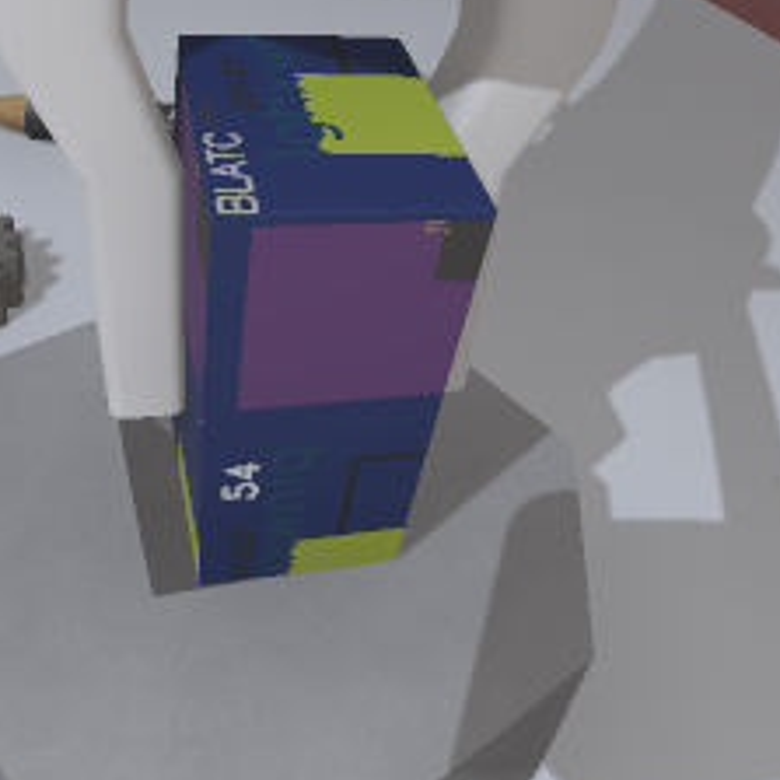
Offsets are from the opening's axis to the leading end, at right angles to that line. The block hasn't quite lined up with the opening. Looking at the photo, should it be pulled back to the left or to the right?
It should be pulled back to the left.
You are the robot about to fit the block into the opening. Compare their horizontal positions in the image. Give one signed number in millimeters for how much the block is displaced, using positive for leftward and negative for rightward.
-4 mm
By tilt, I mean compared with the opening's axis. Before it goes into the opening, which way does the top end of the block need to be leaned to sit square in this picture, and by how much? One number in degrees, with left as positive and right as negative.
2°
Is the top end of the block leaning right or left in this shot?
Right.
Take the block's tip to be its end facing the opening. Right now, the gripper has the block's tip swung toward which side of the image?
Left
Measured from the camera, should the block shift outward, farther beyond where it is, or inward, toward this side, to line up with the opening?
Outward
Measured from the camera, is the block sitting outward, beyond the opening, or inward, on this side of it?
Inward
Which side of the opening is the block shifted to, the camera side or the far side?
The camera side, 3 mm.
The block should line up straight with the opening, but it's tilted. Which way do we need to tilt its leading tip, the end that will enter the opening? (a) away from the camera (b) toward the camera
b
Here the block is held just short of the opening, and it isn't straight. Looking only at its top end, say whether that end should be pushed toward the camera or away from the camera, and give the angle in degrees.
Away from the camera, 5°
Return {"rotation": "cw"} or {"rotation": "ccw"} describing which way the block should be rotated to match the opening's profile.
{"rotation": "ccw"}
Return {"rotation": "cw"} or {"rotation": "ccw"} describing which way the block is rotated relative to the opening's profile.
{"rotation": "cw"}
